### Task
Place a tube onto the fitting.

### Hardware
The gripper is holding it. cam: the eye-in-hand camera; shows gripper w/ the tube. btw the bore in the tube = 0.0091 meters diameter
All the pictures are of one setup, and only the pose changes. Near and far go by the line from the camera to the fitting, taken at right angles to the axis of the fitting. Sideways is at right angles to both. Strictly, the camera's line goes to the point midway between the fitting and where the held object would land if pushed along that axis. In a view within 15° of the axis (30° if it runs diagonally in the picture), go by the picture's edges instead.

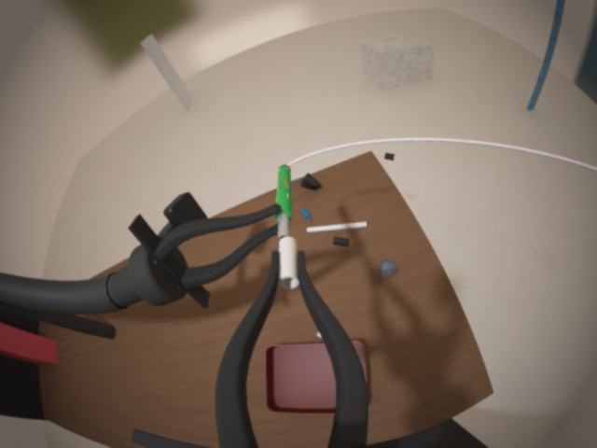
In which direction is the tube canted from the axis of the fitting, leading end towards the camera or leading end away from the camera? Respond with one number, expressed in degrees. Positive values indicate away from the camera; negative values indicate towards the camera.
0
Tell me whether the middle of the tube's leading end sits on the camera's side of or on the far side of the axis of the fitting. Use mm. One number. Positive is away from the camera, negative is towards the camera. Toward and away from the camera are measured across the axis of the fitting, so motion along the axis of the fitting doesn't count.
0
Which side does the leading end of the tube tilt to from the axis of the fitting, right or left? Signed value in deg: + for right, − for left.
0
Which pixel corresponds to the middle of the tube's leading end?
[288, 243]
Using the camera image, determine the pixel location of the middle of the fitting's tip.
[283, 239]
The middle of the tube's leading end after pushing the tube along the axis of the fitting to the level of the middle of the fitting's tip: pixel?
[287, 239]
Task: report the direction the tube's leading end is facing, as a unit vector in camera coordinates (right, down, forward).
[-0.04, -0.58, 0.81]

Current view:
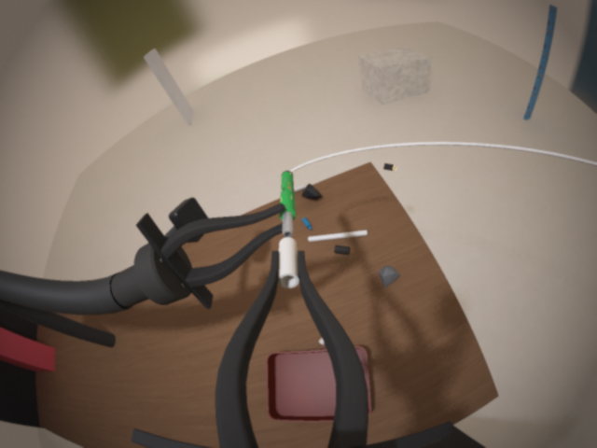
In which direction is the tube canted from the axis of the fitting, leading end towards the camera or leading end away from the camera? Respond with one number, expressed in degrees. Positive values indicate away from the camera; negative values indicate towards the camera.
0
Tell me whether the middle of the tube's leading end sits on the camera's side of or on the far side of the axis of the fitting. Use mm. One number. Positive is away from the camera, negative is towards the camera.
0
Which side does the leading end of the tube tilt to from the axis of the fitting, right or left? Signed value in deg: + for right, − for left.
0
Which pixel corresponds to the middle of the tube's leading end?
[287, 244]
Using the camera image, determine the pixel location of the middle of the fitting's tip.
[287, 234]
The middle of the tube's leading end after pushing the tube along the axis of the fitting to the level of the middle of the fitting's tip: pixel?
[287, 234]
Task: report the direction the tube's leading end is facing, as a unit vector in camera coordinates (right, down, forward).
[-0.04, -0.52, 0.85]

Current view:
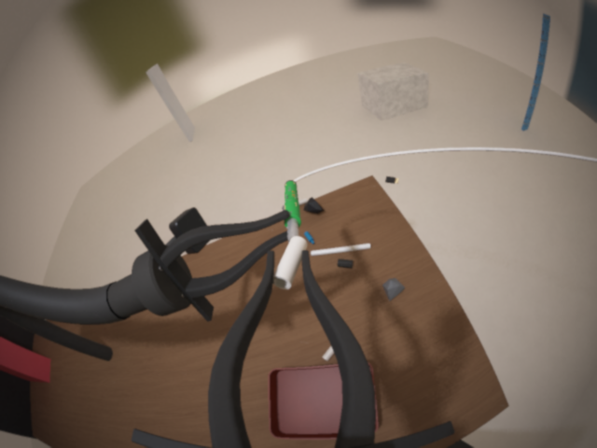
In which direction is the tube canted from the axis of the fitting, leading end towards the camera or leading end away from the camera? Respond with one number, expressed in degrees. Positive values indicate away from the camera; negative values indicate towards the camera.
-12
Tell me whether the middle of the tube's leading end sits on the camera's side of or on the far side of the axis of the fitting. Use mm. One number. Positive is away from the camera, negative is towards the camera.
-1
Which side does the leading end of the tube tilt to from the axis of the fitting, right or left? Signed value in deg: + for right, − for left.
+20
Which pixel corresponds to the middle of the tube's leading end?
[299, 242]
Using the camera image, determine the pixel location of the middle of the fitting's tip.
[293, 241]
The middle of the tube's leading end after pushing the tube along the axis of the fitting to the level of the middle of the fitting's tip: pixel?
[298, 239]
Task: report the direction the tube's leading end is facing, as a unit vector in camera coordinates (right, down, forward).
[0.29, -0.61, 0.73]

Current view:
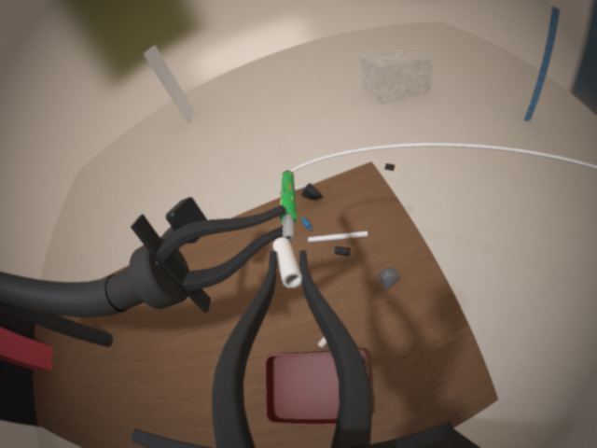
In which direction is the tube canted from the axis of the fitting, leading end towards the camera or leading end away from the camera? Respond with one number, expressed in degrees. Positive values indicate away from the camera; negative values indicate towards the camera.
+1
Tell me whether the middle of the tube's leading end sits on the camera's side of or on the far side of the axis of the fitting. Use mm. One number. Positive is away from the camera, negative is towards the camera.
+2
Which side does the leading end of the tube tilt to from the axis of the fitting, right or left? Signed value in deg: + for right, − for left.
-11
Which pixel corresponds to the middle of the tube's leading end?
[281, 244]
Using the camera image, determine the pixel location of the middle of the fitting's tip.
[288, 239]
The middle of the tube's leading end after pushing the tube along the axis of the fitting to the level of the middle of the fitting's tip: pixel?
[281, 241]
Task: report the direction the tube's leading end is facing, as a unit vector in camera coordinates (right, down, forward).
[-0.24, -0.51, 0.83]

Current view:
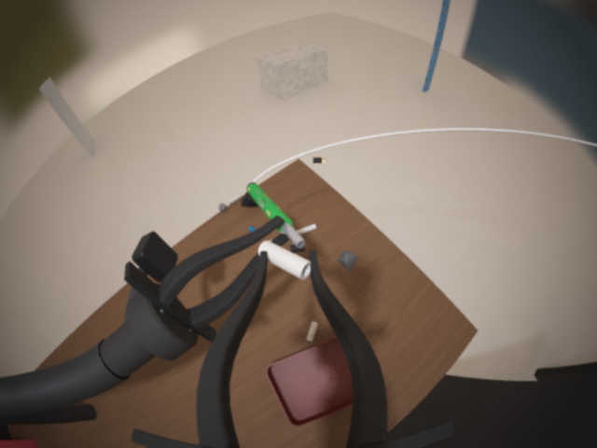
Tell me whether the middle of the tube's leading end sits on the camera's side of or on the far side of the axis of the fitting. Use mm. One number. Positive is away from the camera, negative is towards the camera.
-20
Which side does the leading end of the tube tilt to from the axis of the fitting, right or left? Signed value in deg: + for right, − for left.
-22
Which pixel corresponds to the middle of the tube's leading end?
[264, 248]
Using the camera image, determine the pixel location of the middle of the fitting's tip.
[301, 244]
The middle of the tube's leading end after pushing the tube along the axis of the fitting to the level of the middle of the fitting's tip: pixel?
[263, 246]
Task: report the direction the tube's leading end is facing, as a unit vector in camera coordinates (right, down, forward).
[-0.78, -0.31, 0.54]

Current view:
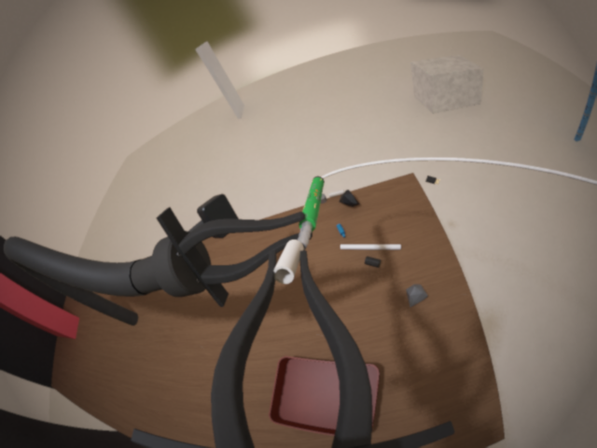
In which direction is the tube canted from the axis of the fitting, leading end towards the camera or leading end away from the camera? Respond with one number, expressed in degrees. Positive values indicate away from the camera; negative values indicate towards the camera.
+10
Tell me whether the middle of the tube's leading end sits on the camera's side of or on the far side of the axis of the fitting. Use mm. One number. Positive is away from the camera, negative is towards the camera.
+1
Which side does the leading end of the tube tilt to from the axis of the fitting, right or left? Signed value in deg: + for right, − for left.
+3
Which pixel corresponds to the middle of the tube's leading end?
[295, 247]
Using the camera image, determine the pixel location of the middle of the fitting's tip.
[301, 246]
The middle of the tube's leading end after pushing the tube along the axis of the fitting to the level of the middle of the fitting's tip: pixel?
[295, 246]
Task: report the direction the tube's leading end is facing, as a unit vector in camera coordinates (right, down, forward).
[0.17, -0.36, 0.92]

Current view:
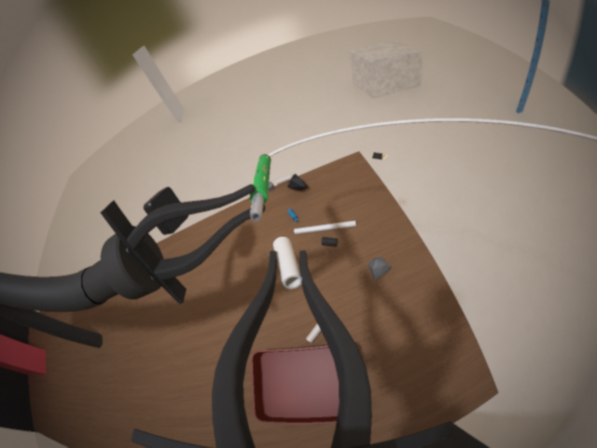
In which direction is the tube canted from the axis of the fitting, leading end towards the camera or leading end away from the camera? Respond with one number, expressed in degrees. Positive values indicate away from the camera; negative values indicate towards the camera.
-3
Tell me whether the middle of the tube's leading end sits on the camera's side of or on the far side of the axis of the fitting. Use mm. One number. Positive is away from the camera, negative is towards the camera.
+20
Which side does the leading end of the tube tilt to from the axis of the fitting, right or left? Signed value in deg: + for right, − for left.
-9
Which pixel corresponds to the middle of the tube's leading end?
[281, 243]
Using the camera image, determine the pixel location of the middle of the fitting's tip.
[255, 217]
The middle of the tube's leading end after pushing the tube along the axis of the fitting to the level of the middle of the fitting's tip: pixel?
[281, 242]
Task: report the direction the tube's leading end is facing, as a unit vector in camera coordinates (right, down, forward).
[-0.23, -0.57, 0.79]

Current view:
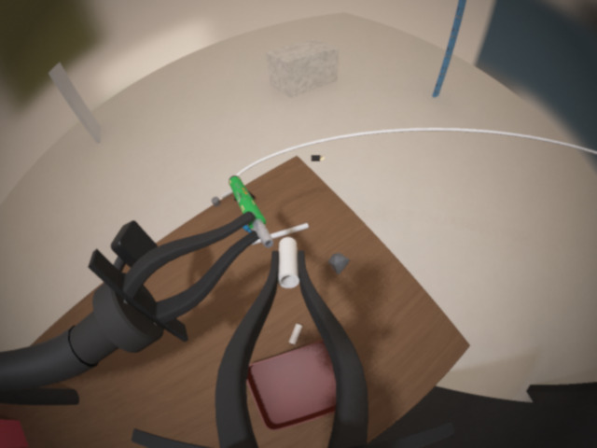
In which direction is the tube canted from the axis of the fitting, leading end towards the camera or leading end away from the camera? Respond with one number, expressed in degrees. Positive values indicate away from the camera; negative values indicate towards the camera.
+10
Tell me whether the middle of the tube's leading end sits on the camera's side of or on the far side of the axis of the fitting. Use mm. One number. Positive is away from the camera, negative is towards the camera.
+7
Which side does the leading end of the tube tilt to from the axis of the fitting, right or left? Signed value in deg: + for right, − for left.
+19
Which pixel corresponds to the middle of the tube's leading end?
[287, 244]
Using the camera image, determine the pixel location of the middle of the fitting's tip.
[268, 243]
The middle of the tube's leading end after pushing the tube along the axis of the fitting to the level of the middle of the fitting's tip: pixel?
[286, 241]
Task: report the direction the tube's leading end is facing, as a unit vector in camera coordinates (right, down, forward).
[-0.04, -0.52, 0.85]
